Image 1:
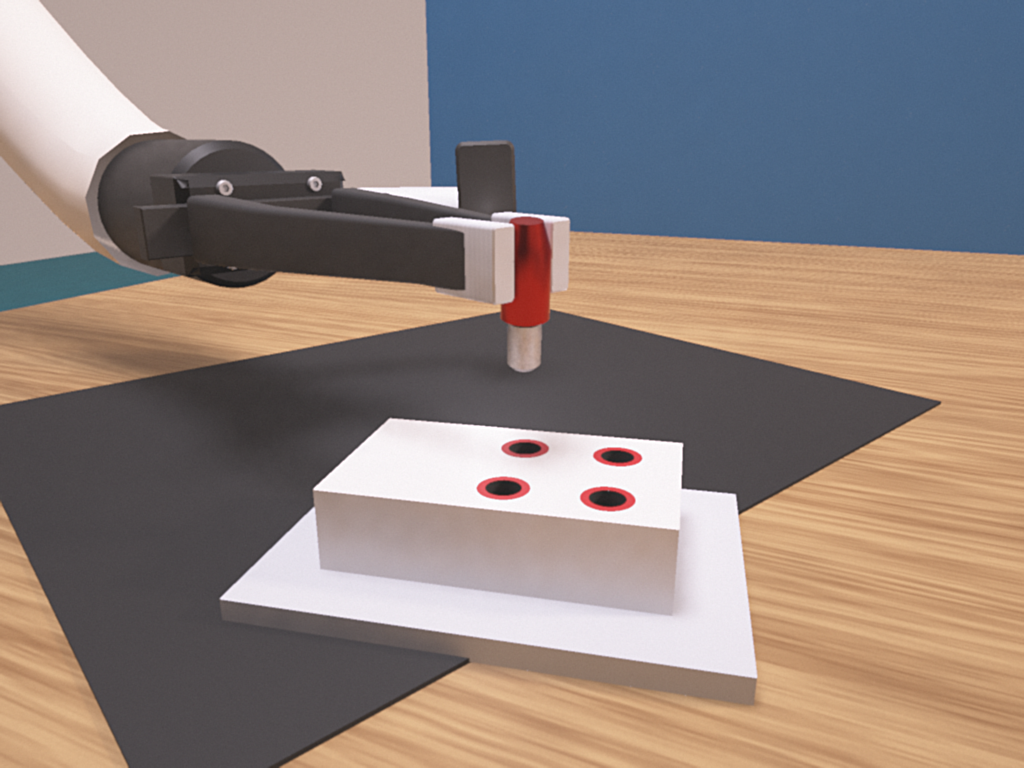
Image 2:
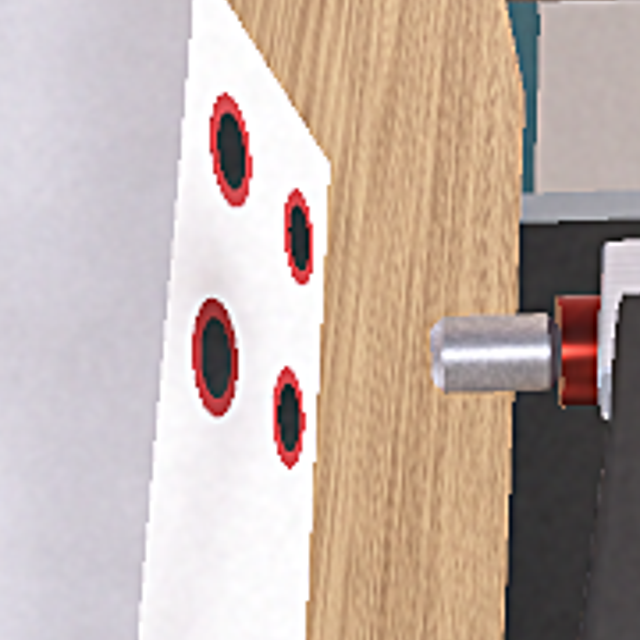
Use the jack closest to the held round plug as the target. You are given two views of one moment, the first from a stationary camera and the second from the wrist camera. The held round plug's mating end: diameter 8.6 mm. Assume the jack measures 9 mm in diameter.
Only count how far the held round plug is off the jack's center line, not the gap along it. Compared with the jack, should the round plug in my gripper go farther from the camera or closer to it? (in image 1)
It should go farther from the camera.
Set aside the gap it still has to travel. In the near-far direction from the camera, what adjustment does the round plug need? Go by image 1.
Move it farther from the camera.
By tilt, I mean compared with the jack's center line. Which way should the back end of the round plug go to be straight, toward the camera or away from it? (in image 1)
Away from the camera, by 9°.
